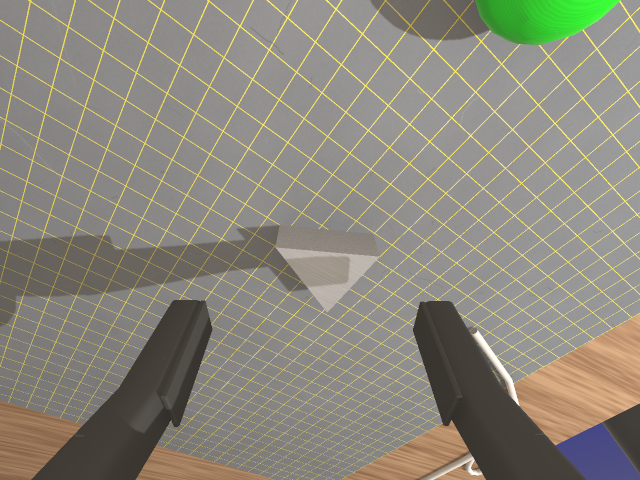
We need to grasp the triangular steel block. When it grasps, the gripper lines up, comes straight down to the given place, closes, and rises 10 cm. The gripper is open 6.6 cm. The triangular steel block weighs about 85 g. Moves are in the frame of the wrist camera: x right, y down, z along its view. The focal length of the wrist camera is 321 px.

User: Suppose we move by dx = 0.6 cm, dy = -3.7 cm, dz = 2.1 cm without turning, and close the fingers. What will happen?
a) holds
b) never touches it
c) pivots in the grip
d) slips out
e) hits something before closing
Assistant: b

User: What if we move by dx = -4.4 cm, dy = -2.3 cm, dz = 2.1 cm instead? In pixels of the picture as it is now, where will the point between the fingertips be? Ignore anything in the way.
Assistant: [199, 241]

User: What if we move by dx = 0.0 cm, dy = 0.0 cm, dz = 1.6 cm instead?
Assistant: [314, 305]

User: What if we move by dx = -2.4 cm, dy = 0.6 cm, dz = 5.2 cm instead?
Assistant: [264, 302]

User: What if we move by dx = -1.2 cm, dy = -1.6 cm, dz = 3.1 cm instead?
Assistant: [284, 259]

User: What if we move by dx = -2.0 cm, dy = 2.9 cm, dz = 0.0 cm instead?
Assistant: [249, 406]

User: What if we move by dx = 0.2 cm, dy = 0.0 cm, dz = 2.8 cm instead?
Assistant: [318, 299]
